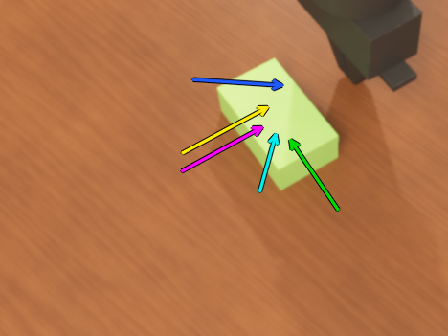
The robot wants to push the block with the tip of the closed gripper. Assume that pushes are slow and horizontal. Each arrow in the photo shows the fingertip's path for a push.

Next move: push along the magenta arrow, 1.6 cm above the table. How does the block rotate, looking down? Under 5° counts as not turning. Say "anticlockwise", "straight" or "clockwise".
straight
